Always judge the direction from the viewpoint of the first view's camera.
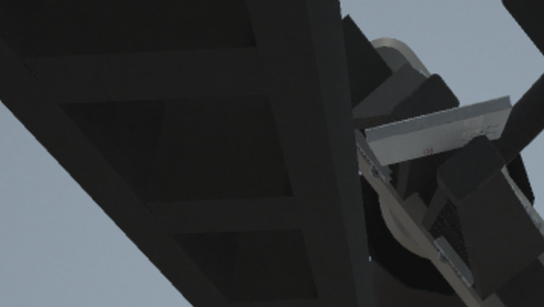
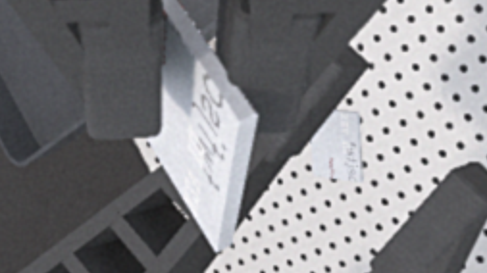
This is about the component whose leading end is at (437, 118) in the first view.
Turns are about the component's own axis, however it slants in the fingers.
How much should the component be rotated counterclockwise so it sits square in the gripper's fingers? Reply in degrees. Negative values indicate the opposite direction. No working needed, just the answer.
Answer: 26
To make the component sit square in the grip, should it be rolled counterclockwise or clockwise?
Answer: Counterclockwise
